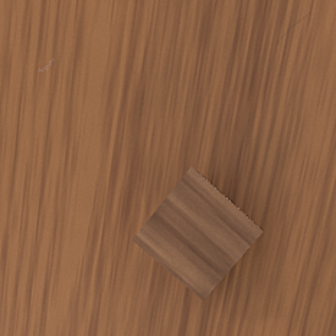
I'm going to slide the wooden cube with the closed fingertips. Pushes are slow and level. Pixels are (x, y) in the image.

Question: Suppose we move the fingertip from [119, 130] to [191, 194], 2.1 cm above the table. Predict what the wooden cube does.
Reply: It slides, and turns clockwise by about 35° (seen from above).
